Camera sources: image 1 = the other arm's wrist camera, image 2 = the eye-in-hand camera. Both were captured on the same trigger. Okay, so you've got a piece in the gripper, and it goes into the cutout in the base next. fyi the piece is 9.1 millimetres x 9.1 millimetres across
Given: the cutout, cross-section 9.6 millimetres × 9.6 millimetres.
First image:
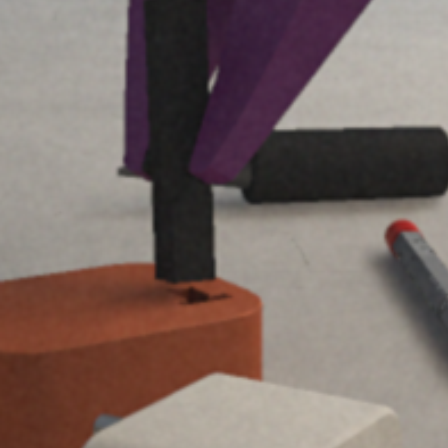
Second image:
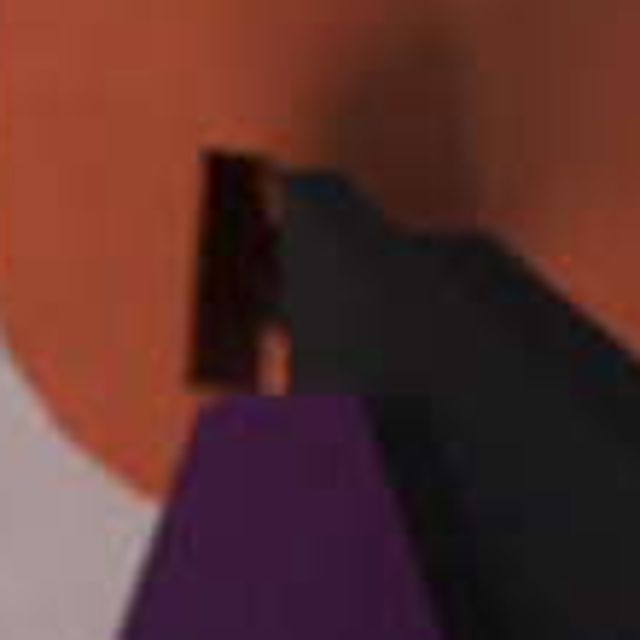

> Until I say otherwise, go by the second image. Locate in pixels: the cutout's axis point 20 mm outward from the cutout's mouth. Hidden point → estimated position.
(358, 407)
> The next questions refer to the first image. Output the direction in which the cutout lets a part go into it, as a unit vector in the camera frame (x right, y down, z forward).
[-0.05, 0.94, 0.34]
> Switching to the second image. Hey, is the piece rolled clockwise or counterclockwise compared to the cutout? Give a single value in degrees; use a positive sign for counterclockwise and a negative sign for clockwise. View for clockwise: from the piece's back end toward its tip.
7.0
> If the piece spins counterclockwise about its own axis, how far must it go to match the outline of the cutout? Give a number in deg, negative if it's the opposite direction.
-7.0
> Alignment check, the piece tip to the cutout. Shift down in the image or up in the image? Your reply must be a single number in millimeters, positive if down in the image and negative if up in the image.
0
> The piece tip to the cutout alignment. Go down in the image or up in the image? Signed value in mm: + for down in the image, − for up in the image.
0
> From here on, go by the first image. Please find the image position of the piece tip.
(179, 280)
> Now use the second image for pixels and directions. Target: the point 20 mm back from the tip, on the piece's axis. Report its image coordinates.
(568, 477)
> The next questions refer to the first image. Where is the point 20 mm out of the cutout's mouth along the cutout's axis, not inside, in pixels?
(192, 182)
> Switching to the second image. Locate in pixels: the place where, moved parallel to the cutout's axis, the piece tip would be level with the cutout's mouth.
(383, 273)
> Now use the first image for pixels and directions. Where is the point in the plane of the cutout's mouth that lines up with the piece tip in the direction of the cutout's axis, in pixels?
(179, 291)
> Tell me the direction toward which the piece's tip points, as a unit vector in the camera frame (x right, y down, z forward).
[0.01, 0.98, 0.17]
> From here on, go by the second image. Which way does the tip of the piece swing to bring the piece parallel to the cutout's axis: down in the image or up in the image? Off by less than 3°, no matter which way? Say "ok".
down
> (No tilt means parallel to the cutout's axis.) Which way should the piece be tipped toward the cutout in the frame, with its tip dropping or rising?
dropping
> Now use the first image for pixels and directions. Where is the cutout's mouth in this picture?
(193, 294)
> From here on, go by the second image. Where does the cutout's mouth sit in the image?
(308, 282)
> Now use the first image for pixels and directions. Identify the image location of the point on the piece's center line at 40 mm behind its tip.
(170, 48)
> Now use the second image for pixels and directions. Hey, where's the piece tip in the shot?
(388, 282)
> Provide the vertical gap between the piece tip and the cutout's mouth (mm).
2 mm
